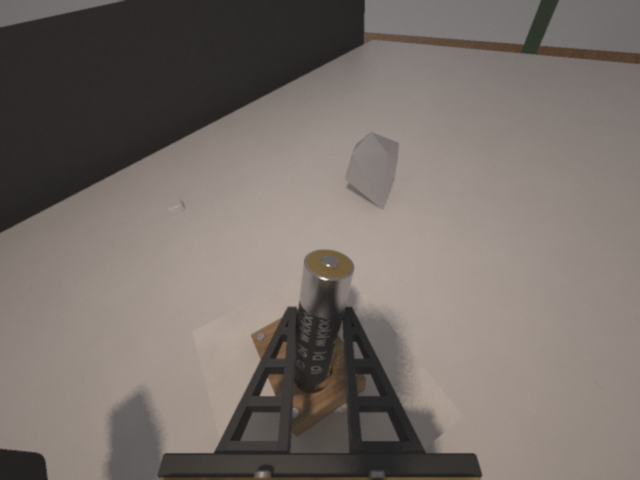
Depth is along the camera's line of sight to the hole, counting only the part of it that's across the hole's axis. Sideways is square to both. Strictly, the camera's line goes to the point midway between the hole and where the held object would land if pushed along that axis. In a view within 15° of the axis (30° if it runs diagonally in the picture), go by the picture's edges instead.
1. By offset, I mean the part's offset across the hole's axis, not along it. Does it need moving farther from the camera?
Yes.

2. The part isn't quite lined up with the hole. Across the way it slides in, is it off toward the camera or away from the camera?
toward

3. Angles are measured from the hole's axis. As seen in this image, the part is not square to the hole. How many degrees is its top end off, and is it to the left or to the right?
17.7 degrees, to the right

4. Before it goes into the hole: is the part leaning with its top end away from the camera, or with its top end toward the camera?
away

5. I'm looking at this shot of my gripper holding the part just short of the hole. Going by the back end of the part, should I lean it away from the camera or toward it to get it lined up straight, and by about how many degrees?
Toward the camera, 11.4°
